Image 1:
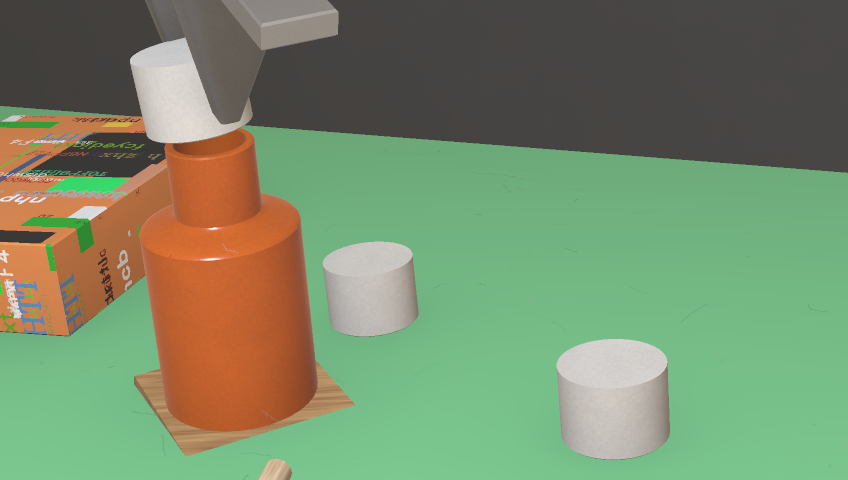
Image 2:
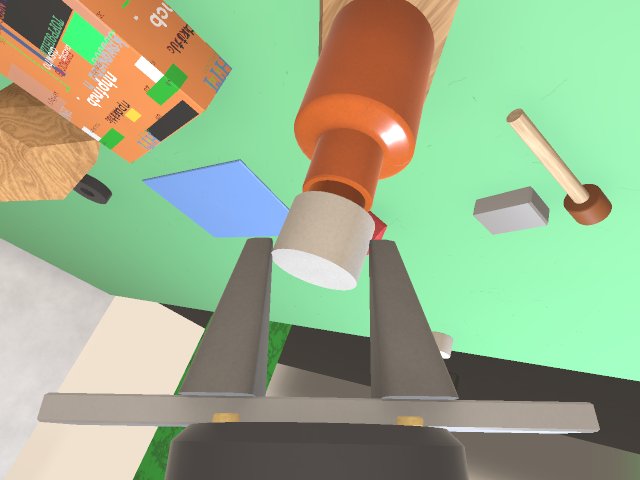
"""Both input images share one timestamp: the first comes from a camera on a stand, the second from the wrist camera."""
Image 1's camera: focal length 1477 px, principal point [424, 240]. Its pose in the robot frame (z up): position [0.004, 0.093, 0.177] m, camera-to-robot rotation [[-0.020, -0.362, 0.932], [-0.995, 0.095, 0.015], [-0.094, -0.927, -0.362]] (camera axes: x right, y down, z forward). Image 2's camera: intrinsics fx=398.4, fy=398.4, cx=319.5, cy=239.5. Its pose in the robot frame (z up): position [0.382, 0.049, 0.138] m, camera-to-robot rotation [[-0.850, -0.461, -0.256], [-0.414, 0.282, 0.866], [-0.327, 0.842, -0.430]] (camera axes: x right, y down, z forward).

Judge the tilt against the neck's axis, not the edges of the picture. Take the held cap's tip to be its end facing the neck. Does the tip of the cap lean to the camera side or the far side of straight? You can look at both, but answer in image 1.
It leans to the camera side, by 3°.
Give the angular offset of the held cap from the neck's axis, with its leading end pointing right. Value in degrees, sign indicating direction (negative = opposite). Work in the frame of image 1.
4
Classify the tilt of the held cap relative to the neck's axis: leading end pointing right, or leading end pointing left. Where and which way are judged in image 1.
right
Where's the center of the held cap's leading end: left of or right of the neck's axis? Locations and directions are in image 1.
left
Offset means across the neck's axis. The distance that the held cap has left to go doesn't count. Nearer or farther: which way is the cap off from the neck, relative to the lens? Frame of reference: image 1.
Nearer
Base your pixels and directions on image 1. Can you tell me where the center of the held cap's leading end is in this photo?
[200, 125]
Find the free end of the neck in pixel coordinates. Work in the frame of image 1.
[209, 141]
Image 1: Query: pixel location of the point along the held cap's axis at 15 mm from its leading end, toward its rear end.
[187, 66]
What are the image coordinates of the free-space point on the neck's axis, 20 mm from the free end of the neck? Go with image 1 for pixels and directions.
[199, 64]
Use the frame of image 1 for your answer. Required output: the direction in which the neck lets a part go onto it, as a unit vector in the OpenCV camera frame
[0.06, 0.90, 0.43]
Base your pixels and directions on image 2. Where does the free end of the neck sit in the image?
[336, 198]
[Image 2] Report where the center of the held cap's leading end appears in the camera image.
[333, 215]
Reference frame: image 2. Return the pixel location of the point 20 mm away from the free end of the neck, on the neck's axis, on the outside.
[320, 256]
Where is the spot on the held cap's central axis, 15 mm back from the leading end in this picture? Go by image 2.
[317, 258]
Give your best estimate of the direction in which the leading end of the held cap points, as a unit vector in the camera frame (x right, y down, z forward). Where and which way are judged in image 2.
[0.33, -0.87, 0.38]
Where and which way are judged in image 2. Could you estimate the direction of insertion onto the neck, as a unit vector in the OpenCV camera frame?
[0.25, -0.86, 0.44]
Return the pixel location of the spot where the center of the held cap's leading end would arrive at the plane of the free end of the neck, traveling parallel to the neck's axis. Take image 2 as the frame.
[337, 202]
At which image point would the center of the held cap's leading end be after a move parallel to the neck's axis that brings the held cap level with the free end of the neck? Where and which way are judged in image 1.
[202, 143]
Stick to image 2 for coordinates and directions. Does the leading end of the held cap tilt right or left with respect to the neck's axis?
right
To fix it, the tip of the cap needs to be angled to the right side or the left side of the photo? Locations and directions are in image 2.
It needs to be angled to the left side.
